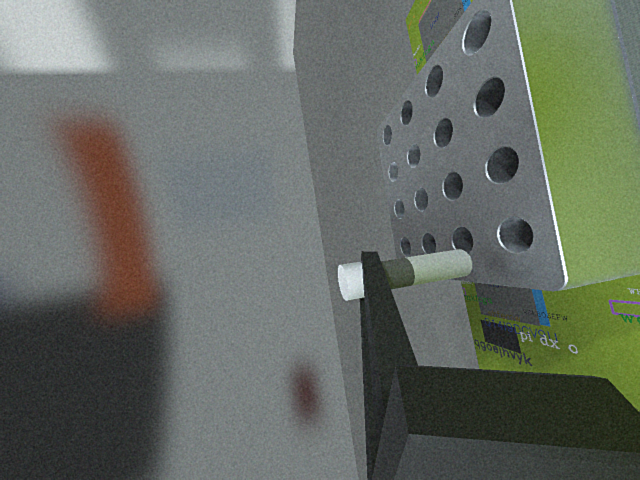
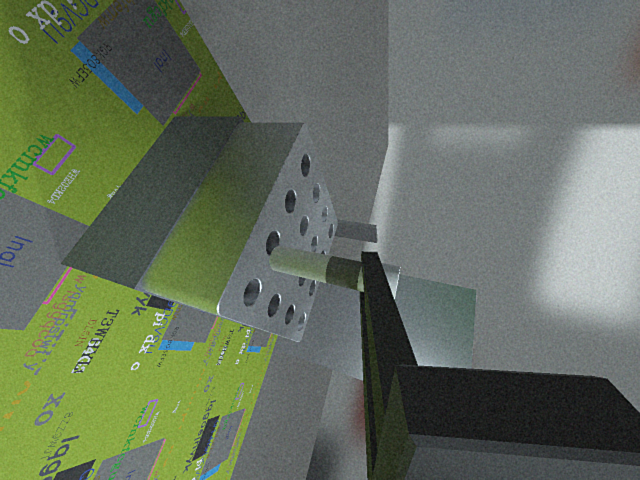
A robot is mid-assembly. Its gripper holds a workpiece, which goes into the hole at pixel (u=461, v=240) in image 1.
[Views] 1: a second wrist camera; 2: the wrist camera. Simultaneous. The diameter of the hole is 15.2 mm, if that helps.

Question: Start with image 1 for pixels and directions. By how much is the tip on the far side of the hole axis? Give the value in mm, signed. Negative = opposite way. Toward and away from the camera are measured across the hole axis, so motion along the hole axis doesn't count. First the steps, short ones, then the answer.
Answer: Image 1: tip at [463, 262], hole at [461, 240]
Image 2: tip at [275, 257], hole at [273, 243]
Let g be the gap along the axis, d the offset away from image 1's camera, and s the offset downward in image 1
s ≈ 11.2 mm
In image 1 it looks 1.3 mm out along the axis: 0.77 g + 0.64 d - 0.03 s = 1.3
In image 2 it looks 7.2 mm across the axis (down is positive): -0.96 d - 0.29 s = 7.2
Solving: g = 11.2 mm, d = -10.9 mm
Answer: -10.9

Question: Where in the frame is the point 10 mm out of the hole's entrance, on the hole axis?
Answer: [445, 243]

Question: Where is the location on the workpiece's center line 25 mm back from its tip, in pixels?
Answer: [417, 270]

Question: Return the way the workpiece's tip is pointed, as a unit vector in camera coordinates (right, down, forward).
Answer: [0.98, -0.13, 0.17]

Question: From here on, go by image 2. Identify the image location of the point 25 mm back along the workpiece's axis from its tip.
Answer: [319, 267]

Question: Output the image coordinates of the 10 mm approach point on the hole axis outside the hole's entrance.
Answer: [288, 246]

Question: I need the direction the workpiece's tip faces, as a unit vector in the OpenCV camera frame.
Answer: [-0.93, -0.17, 0.34]

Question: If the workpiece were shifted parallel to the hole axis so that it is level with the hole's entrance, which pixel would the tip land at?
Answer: [258, 253]

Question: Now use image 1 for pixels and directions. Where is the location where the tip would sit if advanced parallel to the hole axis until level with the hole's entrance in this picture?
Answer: [482, 259]
